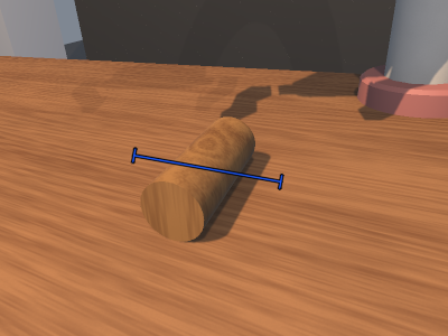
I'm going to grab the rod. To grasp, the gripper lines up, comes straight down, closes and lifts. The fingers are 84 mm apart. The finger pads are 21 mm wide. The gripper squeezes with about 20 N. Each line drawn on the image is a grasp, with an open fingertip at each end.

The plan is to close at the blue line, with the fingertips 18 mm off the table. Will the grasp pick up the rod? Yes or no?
Yes
